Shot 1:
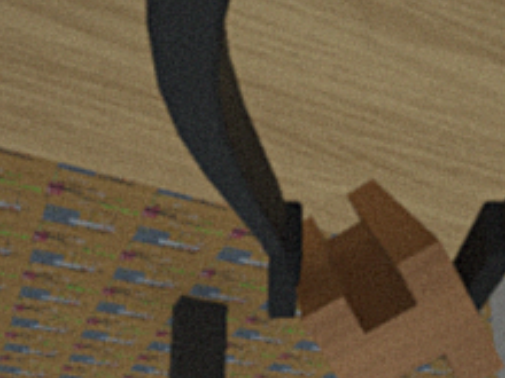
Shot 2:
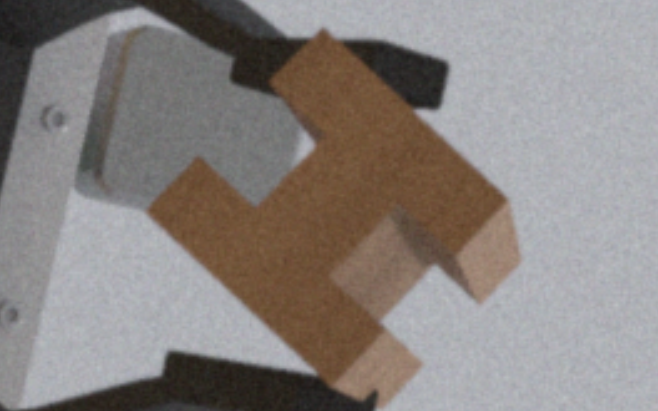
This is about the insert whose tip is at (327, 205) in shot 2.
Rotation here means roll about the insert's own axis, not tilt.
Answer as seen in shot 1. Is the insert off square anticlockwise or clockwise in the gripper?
anticlockwise
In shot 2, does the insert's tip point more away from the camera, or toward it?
toward
